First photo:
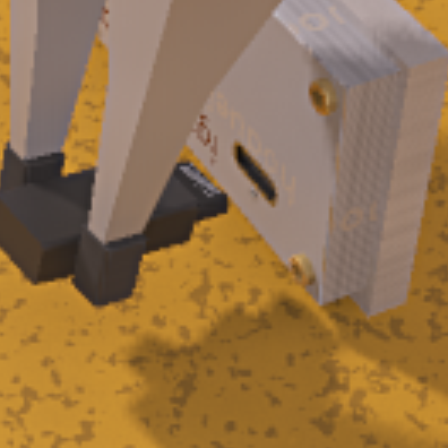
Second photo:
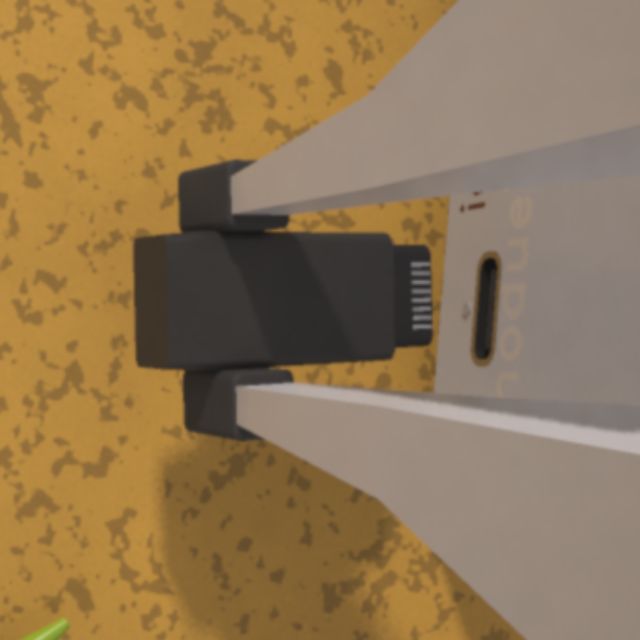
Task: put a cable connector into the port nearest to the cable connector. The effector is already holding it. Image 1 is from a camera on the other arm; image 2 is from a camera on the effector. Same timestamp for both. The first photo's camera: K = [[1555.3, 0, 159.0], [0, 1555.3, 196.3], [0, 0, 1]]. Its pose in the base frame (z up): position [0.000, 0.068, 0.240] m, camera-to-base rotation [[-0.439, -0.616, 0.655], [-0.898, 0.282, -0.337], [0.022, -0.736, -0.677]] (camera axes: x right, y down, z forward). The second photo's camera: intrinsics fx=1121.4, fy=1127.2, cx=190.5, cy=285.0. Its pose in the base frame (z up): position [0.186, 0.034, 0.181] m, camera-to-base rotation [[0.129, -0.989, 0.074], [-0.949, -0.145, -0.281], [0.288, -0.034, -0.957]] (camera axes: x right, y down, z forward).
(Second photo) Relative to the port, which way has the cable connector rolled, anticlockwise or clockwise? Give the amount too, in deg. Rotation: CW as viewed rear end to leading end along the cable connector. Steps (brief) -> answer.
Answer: Across its leading end, its midline runs from (421, 244) to (424, 346)
Matched to the port, that would run from (421, 244) to (424, 346)
So it's rolled about 0°
Answer: 0°
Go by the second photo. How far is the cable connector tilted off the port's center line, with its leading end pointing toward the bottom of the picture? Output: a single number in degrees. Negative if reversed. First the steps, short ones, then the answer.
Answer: Leading end at (423, 295)
30 mm back along its center line: (253, 299)
If it were straight, that would be at (234, 272)
The difference has a component of 24.2 px toward the bottom of the picture
At about 7.19 px/mm, that's 24.2 / 7.19 = 3.4 mm
Its rear end leans asin(3.4 / 30) = 7° that way, so its leading end points toward the top of the picture
Answer: -7
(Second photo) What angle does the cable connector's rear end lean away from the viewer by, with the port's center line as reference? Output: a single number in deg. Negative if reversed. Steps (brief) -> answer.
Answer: If it were straight, the cable connector would be seen about 62° from end-on
It's seen about 49° from end-on
Its rear end leans 62 - 49 = 13° toward the viewer, so its leading end points away from the viewer
Answer: -13
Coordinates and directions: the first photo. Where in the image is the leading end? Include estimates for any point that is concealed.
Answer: (206, 186)
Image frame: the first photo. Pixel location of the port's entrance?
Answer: (254, 172)
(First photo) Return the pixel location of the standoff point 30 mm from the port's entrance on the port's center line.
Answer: (123, 218)
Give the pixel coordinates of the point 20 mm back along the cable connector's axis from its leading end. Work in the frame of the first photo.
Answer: (126, 208)
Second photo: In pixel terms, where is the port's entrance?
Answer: (486, 308)
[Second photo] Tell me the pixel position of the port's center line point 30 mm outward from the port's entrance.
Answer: (304, 286)
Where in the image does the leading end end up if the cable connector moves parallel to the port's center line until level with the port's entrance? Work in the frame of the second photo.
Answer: (486, 303)
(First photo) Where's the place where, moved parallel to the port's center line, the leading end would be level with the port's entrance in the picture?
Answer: (252, 170)
